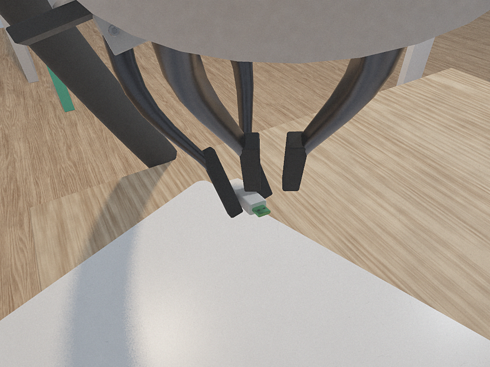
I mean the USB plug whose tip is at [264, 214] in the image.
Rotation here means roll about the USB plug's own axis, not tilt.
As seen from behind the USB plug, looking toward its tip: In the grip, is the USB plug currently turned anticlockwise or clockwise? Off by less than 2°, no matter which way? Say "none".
Anticlockwise
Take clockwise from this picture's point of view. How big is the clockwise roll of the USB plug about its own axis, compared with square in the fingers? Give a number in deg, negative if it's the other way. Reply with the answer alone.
18
